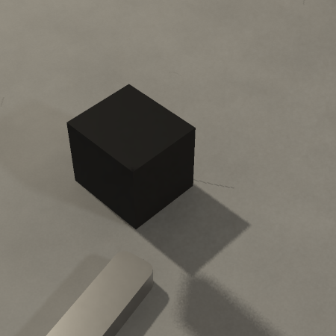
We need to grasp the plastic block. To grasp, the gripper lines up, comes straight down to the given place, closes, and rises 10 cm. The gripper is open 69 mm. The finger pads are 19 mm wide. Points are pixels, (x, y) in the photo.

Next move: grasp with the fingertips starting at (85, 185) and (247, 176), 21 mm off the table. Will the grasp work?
No.
